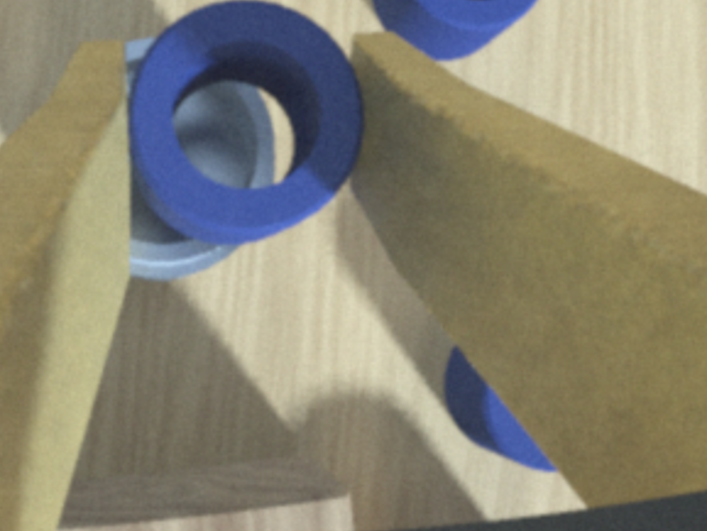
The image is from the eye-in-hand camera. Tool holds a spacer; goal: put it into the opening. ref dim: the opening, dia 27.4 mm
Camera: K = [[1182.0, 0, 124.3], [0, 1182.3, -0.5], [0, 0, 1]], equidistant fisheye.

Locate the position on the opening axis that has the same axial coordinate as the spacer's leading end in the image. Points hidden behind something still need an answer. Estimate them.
x=163, y=137

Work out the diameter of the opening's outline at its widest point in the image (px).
191 px

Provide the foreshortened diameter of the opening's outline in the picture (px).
188 px

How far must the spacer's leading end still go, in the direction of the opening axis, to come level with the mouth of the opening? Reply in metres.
Hard to tell when looking along the axis: about 0.0070 to 0.0250 m. A look from the side would help.

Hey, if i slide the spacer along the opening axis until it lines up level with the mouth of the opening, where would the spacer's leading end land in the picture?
x=224, y=154

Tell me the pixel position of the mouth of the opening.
x=162, y=148

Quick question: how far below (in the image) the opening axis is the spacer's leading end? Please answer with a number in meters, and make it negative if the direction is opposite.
0.0010

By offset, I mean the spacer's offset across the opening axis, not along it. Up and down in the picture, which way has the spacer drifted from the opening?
Down

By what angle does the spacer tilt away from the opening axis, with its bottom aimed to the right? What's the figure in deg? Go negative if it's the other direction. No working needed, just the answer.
-0.1

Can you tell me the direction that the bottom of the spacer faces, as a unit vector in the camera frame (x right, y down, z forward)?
[0.01, 0.25, 0.97]

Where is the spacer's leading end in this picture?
x=230, y=143

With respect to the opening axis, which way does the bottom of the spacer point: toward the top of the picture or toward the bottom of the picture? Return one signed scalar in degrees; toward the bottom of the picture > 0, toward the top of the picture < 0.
0.0

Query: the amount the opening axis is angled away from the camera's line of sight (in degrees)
7.2°

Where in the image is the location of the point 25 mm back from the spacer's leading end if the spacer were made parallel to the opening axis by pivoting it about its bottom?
x=246, y=115

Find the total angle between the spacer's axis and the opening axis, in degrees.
0.1°
